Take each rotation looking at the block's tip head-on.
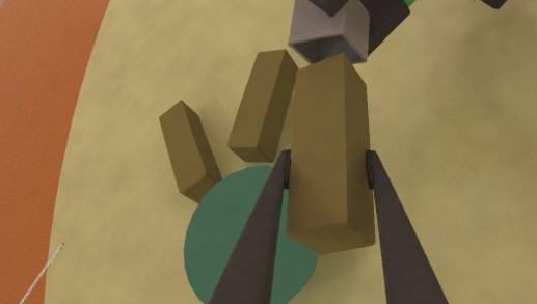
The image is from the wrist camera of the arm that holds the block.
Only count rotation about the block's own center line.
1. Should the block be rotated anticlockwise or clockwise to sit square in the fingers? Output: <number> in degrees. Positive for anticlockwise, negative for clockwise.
28.5
